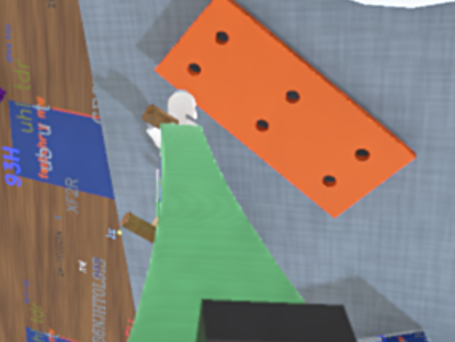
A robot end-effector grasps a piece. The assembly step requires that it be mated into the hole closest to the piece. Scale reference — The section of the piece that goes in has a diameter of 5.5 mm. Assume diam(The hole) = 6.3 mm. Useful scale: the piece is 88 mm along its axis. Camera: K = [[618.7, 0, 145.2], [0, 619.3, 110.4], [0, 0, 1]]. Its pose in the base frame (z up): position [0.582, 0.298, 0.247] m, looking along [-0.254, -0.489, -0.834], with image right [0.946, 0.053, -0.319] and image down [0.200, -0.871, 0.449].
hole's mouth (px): x=221, y=38
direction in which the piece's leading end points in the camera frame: [0.03, -0.50, 0.87]
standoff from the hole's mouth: 0.0568 m
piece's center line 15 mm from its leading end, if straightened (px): x=168, y=115
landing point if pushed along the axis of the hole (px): x=217, y=37

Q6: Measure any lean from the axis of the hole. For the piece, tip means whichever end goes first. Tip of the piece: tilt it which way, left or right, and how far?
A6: 17° to the right

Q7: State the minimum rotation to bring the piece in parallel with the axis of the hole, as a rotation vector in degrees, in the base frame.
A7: [-1, -17, 0]

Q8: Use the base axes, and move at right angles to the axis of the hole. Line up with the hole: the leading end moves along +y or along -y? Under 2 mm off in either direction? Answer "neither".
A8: neither

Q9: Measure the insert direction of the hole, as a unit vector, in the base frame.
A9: [0.00, 0.00, -1.00]

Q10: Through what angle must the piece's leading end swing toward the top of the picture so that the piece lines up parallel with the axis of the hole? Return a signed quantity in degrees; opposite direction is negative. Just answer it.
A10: -2

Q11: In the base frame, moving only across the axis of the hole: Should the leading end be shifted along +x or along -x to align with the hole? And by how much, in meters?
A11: +x, 0.0016 m
